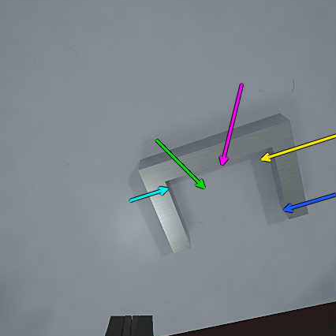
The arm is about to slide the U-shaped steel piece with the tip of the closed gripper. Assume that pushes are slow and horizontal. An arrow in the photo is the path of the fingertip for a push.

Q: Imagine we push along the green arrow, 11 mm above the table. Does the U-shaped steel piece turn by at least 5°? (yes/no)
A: yes
